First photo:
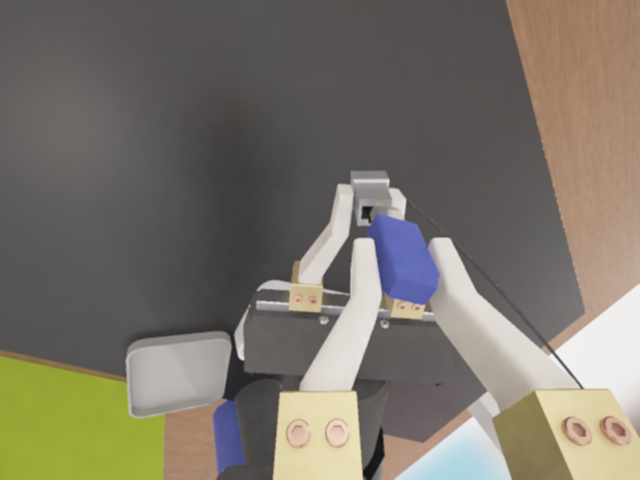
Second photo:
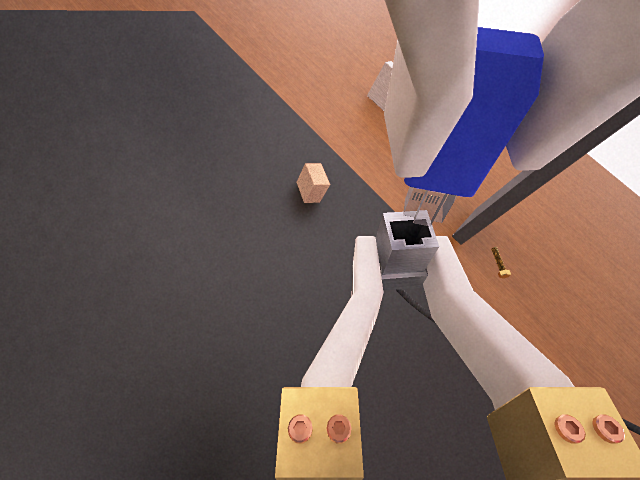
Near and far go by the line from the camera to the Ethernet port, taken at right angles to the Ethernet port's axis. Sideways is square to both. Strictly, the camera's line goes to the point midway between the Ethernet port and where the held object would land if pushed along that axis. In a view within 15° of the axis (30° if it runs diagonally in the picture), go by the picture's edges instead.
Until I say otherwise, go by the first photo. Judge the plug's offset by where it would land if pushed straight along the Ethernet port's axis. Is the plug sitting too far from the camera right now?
No
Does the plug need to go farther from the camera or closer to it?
Farther from the camera, by 2 mm.
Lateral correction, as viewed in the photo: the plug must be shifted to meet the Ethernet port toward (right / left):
Left
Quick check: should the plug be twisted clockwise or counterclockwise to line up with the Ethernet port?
counterclockwise
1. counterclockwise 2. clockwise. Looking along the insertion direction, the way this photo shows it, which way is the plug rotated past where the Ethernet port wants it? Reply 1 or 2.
2
